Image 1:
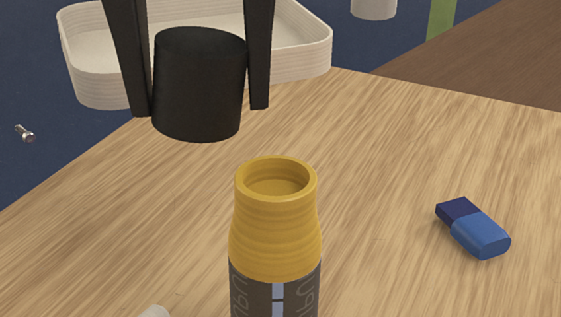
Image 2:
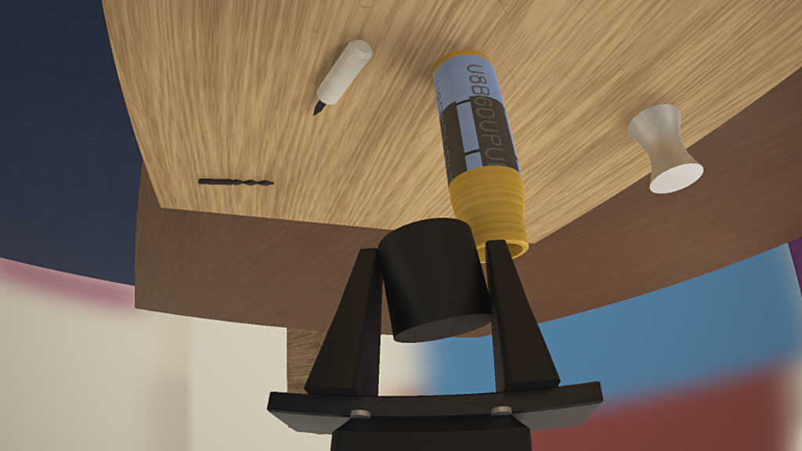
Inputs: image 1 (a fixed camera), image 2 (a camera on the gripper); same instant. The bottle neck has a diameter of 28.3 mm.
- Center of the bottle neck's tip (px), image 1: (275, 176)
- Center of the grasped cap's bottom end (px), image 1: (195, 122)
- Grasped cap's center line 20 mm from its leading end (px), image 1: (199, 73)
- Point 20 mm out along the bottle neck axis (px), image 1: (276, 124)
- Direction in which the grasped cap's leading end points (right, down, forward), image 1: [-0.14, 0.86, 0.49]
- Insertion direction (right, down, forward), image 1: [-0.01, 0.84, 0.54]
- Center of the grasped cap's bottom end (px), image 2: (424, 240)
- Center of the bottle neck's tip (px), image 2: (496, 253)
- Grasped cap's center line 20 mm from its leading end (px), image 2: (437, 295)
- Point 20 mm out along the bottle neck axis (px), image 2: (502, 299)
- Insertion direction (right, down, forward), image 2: [-0.06, -0.92, 0.38]
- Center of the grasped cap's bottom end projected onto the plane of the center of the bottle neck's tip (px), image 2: (424, 231)
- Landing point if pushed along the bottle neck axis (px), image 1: (196, 130)
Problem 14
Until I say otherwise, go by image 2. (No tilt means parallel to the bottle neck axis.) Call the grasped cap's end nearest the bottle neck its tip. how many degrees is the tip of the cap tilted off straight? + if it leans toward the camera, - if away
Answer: -2°
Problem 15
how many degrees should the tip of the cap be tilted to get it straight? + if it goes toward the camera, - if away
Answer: +2°
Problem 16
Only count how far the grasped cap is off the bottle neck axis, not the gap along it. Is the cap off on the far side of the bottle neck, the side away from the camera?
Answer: No
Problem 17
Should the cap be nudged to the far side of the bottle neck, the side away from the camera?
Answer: Yes
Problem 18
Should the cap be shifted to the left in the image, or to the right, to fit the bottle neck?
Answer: It should be shifted to the right.
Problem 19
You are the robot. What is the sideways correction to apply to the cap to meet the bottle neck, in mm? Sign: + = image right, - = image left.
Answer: +26.5 mm
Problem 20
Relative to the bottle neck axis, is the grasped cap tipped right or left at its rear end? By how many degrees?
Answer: 7° right
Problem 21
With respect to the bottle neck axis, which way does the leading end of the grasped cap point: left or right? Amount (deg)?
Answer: 7° left
